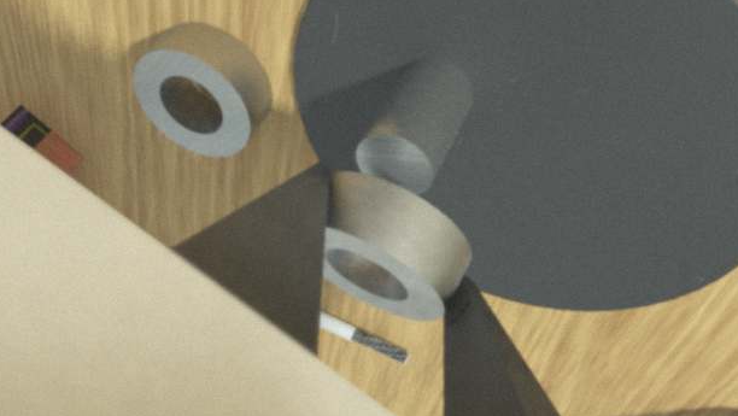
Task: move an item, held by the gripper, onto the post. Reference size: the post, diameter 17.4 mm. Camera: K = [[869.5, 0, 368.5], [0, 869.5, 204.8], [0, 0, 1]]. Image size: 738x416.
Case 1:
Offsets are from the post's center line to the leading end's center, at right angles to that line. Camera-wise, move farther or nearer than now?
Nearer
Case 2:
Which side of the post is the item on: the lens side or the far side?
the far side
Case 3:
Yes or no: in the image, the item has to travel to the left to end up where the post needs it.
Yes
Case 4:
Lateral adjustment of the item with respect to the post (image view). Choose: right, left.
Left
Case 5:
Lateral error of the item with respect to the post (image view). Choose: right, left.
Right
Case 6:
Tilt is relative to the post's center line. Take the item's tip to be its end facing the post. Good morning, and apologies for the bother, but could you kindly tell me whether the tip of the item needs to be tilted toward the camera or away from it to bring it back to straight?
Away
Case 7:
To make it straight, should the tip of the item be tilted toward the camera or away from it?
The tip should be tilted 17.3° away from the camera.
